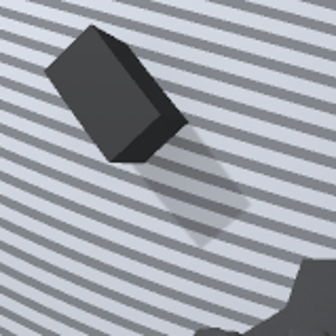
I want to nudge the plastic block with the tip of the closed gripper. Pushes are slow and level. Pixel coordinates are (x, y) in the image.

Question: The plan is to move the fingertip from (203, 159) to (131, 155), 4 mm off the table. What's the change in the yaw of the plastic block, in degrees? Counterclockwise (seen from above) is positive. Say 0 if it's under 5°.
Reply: -31
